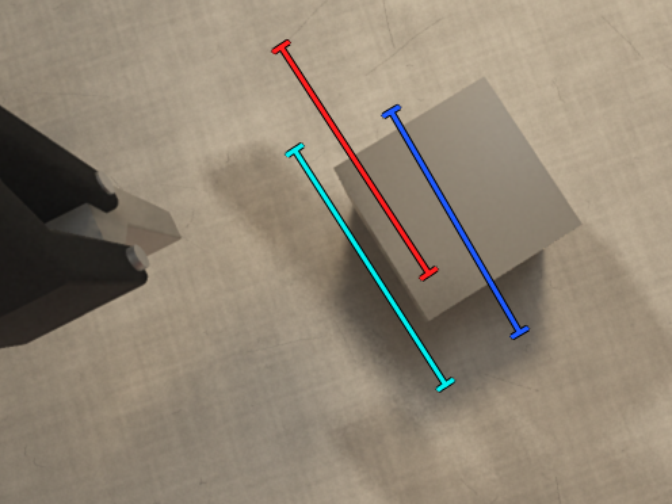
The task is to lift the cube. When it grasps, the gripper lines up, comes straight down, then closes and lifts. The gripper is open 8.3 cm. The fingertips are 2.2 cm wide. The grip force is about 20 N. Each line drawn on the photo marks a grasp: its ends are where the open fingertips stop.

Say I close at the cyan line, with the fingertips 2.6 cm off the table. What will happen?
It's held firmly, and lifts cleanly.
